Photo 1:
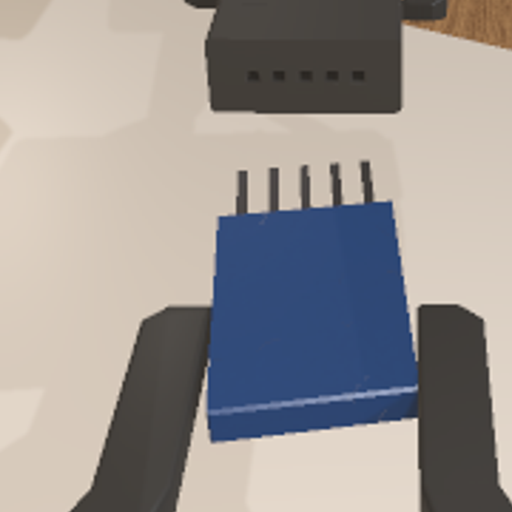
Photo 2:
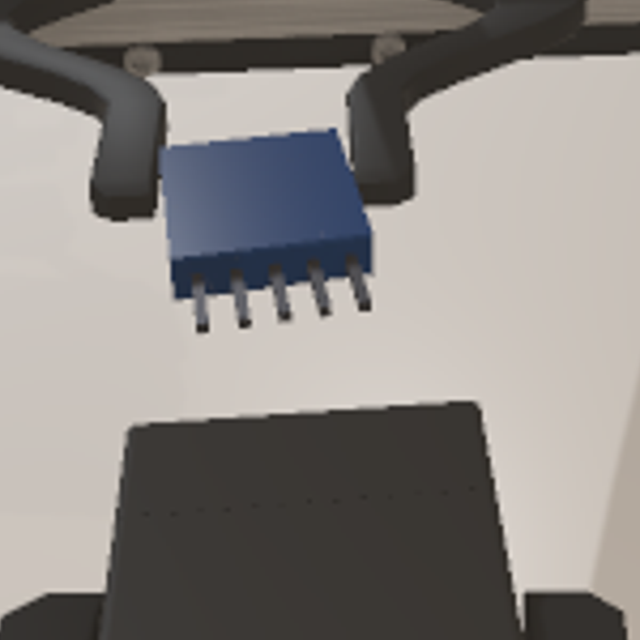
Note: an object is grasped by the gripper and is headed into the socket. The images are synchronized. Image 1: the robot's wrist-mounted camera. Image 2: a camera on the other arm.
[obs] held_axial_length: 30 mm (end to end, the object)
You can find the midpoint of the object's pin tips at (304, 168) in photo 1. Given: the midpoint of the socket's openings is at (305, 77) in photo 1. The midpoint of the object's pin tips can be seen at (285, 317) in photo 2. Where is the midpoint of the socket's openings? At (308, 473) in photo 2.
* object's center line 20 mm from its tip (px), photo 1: (310, 316)
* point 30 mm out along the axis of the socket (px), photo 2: (302, 242)
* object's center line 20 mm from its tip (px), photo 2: (260, 203)
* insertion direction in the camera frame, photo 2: [0.12, 0.45, -0.88]
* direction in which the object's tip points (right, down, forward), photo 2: [0.24, 0.39, -0.89]
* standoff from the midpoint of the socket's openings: 18.5 mm
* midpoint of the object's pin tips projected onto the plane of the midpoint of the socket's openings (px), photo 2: (286, 471)
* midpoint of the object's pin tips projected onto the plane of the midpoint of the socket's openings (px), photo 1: (317, 75)
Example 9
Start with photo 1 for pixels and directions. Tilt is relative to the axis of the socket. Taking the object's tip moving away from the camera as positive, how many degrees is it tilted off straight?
-2.3°
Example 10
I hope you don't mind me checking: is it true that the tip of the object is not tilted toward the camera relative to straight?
No
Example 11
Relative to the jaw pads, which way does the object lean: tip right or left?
left
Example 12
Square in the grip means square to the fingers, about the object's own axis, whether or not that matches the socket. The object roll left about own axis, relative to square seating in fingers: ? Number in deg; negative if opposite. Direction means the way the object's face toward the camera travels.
-0.2
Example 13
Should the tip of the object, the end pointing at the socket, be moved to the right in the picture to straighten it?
Yes
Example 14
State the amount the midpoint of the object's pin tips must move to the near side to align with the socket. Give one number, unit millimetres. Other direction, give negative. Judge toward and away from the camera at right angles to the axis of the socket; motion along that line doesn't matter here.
-0.6
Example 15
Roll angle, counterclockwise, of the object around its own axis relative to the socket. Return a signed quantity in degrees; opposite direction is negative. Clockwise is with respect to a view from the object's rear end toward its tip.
0.0
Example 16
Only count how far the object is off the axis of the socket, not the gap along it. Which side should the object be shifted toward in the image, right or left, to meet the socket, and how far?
Left, 1.6 mm
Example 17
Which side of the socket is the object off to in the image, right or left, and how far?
Right, 1.6 mm
